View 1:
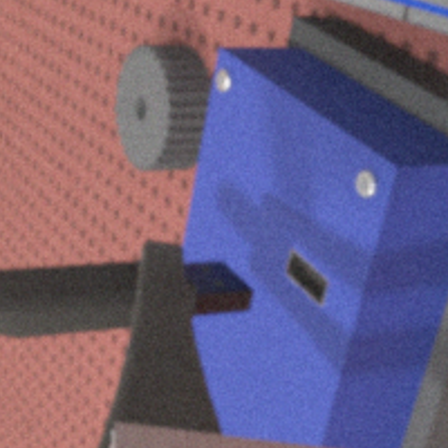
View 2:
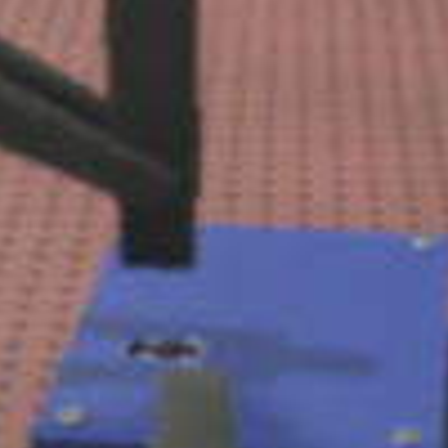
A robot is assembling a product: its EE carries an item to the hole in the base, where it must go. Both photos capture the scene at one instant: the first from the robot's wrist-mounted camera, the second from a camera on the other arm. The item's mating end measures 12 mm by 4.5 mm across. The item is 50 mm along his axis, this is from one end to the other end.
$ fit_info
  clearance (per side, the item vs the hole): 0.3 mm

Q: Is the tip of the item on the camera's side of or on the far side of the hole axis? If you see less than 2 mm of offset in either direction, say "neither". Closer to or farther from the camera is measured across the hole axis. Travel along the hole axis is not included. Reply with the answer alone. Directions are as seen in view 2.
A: neither
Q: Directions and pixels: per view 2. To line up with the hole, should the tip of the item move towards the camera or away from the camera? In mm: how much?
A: Towards, 0.1 mm
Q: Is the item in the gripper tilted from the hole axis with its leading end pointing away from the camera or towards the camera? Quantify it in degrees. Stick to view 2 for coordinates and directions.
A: Away, 1°
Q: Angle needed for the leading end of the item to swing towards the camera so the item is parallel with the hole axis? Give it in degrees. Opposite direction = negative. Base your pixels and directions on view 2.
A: 1
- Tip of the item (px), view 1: (236, 285)
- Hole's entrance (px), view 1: (306, 277)
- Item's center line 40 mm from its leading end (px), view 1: (32, 301)
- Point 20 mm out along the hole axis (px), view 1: (215, 286)
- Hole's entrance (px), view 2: (162, 350)
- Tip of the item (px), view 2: (158, 264)
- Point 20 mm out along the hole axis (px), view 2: (160, 240)
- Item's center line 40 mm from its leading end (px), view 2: (151, 24)
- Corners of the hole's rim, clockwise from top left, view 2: (128, 340), (202, 345), (198, 359), (122, 355)
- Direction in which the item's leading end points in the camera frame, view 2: [0.04, 0.84, 0.54]
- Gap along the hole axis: 15.7 mm
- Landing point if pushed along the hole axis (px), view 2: (161, 350)
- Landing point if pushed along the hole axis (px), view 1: (307, 278)
